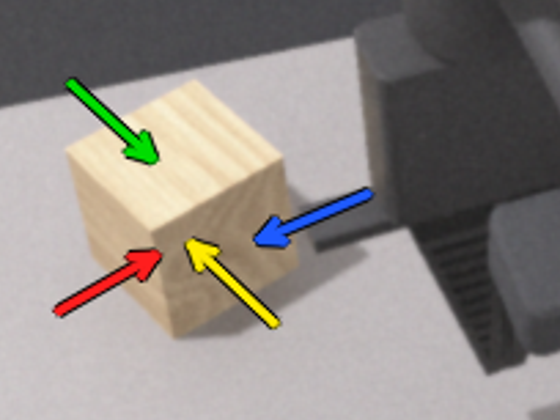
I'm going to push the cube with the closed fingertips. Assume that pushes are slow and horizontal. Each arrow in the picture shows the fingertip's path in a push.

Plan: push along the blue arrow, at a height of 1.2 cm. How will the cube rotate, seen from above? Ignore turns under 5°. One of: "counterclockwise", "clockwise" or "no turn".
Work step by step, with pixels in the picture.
The push goes from (367, 194) to (259, 239).
In the picture, it goes mostly left.
The center of mass is at (184, 208). Projected to the push's height, it's at (190, 238).
The push's line passes below the center of mass.
Pushing left, below the center of mass, turns it clockwise.
Answer: clockwise
